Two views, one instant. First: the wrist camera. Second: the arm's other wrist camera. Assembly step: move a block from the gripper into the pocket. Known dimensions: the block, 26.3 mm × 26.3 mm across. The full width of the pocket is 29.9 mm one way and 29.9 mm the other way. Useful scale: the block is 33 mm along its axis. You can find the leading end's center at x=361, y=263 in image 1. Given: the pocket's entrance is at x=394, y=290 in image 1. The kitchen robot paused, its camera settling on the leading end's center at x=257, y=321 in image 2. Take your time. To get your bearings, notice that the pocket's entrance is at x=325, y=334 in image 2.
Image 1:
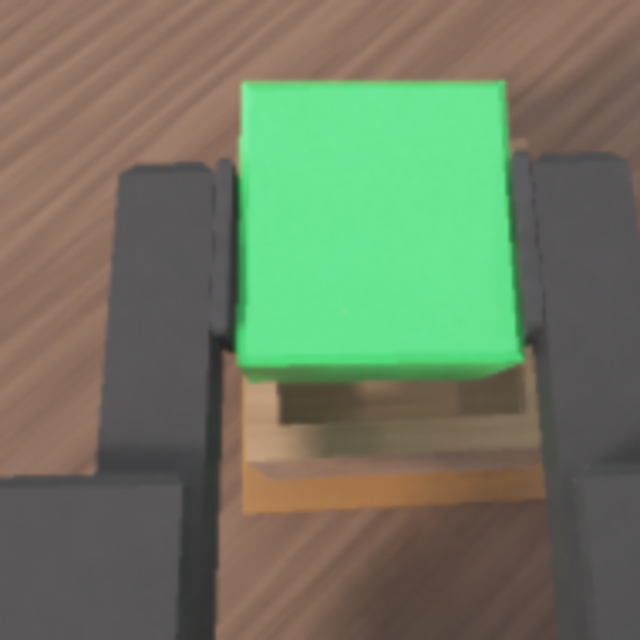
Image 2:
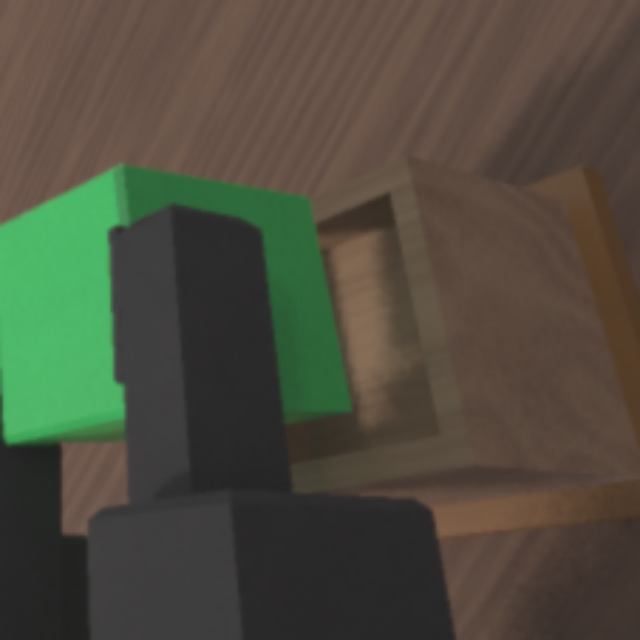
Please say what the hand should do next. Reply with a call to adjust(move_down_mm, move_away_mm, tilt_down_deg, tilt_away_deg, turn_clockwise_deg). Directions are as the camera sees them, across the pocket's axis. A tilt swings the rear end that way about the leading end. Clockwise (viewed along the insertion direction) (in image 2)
adjust(0.3, -4.3, -3, 5, -1)
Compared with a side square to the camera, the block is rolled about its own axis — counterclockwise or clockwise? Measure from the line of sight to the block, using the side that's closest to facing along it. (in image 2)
Counterclockwise
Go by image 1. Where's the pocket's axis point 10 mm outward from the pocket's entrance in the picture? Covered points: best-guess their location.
x=395, y=272
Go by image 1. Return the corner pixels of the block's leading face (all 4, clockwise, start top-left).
x=259, y=161, x=458, y=159, x=469, y=372, x=256, y=376
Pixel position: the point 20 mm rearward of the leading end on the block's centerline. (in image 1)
x=370, y=236
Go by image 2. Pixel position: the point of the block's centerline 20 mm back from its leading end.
x=142, y=313
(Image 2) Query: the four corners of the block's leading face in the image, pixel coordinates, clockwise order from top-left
x=181, y=253, x=309, y=205, x=349, y=405, x=206, y=432
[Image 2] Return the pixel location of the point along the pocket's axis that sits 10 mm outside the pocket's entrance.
x=269, y=325
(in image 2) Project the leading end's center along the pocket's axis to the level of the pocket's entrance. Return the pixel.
x=302, y=328
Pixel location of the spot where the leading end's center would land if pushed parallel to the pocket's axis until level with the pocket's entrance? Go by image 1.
x=362, y=278
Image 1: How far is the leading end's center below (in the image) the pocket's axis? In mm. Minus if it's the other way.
-1.5
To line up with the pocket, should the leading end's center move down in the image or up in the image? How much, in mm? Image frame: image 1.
1.5 mm down
